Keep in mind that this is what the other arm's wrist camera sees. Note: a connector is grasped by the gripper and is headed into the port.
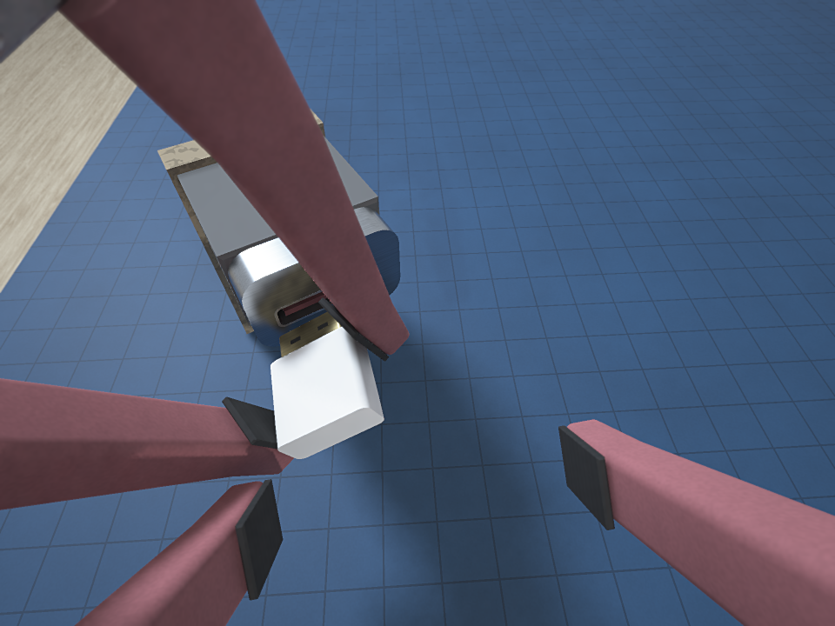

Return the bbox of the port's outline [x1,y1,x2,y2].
[275, 282, 346, 326]
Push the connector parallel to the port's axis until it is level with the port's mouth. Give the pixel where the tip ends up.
(306, 315)
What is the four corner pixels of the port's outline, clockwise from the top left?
(275, 311), (343, 282), (346, 297), (281, 326)
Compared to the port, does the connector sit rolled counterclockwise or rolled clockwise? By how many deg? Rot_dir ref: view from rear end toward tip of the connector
Counterclockwise, 24°
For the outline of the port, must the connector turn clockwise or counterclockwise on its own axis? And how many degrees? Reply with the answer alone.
Clockwise, 24°
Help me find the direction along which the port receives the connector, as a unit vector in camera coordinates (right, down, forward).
[-0.52, -0.67, 0.53]
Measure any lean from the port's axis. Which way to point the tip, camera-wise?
Toward the camera.
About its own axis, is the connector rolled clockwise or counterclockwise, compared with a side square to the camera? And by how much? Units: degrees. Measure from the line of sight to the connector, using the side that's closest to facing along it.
Counterclockwise, 28°
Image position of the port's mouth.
(312, 304)
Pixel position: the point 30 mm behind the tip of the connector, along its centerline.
(329, 419)
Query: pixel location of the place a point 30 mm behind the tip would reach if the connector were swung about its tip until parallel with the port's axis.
(361, 407)
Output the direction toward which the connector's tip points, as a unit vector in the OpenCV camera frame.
[-0.26, -0.75, 0.61]
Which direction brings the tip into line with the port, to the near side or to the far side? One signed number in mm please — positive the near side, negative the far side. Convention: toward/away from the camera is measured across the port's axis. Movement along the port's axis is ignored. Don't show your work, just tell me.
3.1
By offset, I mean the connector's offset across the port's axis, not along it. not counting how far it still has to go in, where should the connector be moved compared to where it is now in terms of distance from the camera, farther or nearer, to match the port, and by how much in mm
nearer, 3.1 mm
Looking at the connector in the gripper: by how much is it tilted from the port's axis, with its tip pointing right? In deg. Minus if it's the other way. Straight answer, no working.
16
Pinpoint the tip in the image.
(313, 326)
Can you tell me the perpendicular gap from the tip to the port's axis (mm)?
4.3 mm
